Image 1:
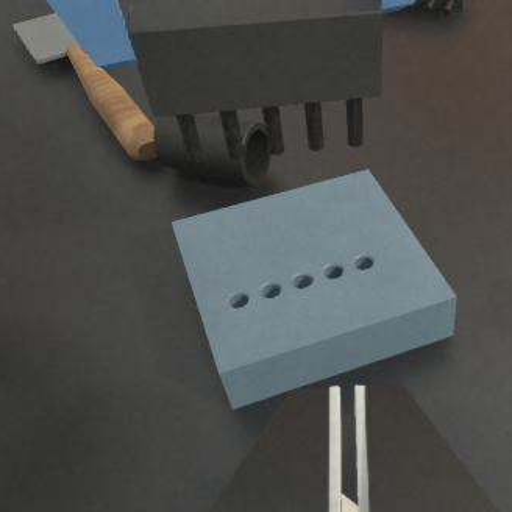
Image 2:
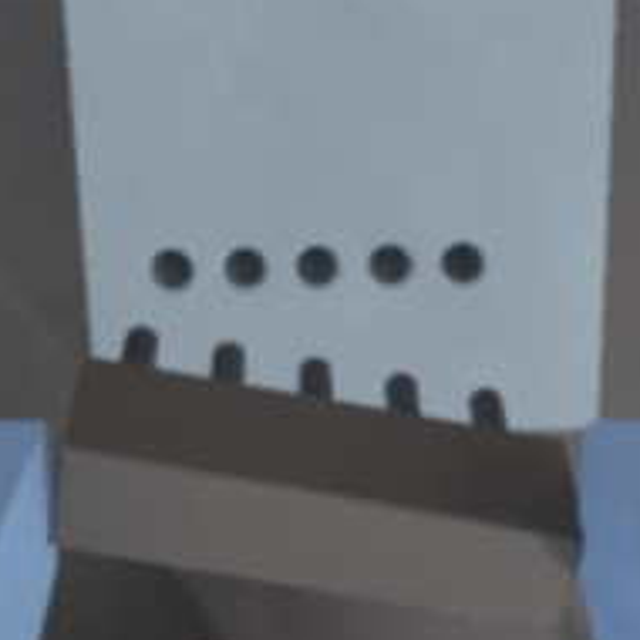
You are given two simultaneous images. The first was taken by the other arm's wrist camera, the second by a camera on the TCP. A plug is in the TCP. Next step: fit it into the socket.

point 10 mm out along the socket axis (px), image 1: (296, 248)
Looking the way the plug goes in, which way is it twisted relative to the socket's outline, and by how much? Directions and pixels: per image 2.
Clockwise, 13°
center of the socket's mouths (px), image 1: (301, 280)
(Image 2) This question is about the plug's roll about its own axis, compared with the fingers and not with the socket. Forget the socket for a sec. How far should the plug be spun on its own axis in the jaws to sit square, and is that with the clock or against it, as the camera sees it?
12 degrees against the clock
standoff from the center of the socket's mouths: 34 mm
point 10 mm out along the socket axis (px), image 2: (316, 300)
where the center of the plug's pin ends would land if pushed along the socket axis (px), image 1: (298, 274)
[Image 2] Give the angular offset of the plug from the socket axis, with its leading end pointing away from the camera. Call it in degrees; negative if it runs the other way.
-5
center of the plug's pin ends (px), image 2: (315, 371)
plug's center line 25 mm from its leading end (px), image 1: (257, 23)
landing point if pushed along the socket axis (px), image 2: (315, 248)
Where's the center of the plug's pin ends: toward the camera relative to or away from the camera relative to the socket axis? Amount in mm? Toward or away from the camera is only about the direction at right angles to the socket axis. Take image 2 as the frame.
toward, 2 mm
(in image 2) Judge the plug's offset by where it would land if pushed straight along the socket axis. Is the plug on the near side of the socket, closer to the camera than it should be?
Yes
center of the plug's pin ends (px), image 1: (276, 150)
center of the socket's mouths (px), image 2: (316, 267)
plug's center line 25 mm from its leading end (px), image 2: (316, 524)
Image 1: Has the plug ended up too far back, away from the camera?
Yes
